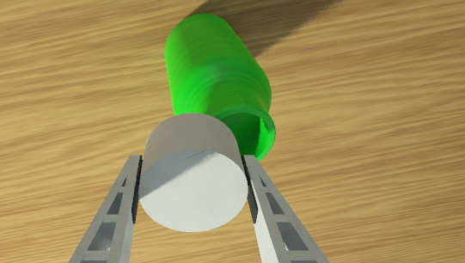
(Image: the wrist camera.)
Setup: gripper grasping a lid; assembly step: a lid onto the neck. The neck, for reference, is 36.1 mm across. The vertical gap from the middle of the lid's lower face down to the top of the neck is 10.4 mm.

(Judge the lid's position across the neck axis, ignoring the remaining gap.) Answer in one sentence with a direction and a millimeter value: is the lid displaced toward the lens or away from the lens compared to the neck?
It is displaced 8.2 mm toward the lens.
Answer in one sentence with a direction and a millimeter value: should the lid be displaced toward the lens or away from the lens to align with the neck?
It should be displaced 8.2 mm away from the lens.
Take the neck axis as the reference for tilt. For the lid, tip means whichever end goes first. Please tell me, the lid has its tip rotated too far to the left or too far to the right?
Too far to the right.
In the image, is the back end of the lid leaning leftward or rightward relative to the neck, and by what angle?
Leftward, 4.4°
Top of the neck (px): [237, 141]
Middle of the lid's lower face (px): [191, 154]
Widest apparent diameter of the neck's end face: 76 px
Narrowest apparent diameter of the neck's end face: 60 px
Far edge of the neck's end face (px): [244, 168]
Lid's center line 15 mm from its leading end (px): [192, 176]
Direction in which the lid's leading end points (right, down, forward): [0.00, -0.61, 0.80]
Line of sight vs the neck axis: 36.5°
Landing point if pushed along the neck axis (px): [188, 141]
